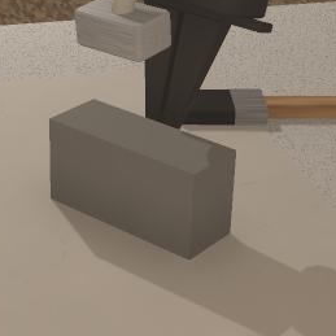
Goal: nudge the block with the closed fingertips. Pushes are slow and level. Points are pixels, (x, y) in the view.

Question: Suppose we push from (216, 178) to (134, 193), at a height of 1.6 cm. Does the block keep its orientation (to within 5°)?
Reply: Yes

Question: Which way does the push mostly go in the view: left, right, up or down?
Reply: left
